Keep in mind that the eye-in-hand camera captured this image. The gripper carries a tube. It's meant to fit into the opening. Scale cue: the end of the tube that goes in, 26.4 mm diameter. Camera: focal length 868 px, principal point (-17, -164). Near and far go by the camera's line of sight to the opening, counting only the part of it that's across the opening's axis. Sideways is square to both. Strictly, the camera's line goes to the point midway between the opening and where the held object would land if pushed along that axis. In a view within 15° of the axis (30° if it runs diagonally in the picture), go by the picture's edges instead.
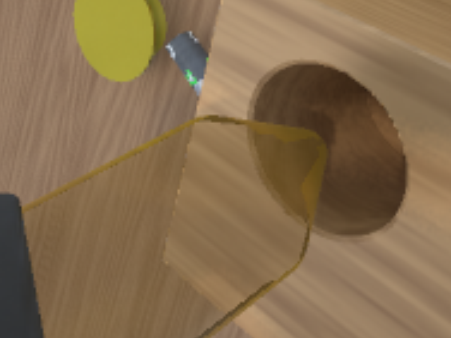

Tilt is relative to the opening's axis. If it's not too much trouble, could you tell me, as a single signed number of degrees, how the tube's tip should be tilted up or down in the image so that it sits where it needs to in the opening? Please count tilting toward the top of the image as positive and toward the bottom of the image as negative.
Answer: -6°

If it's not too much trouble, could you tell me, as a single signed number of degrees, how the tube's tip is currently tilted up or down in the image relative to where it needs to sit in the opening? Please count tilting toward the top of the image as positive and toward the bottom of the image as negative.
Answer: +6°

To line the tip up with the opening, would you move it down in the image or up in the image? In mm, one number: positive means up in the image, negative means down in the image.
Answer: -1.0

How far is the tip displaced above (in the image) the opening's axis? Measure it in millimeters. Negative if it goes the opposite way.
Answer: +1.0
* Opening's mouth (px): (321, 149)
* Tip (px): (310, 147)
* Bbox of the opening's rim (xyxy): [250, 64, 403, 238]
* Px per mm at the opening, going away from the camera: 4.5
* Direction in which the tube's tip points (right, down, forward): [0.76, -0.11, 0.64]
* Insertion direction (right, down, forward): [0.80, -0.02, 0.60]
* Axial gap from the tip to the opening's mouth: 2.9 mm
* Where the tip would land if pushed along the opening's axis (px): (319, 143)
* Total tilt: 6°
